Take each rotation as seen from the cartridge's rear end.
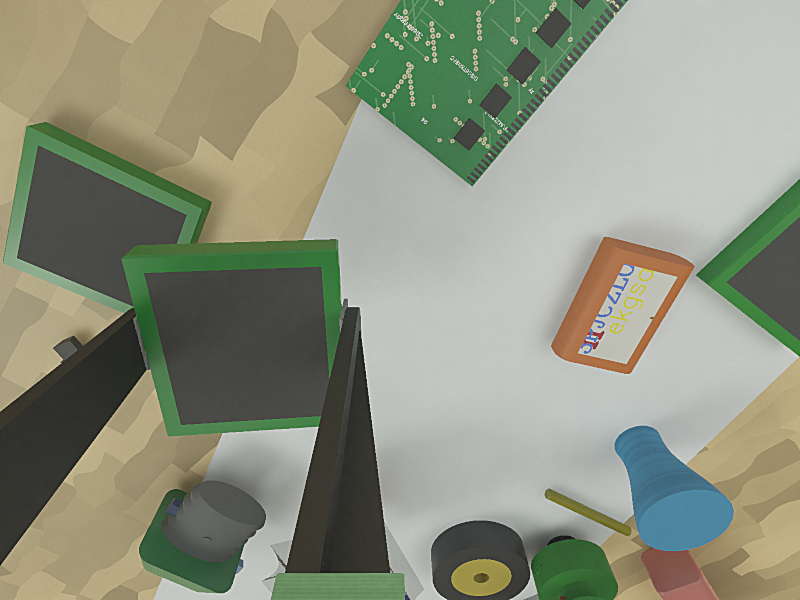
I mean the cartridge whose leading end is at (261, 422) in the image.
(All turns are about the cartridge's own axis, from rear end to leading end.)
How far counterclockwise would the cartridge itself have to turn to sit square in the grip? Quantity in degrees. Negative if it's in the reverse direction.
-6
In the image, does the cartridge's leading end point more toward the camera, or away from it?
Away
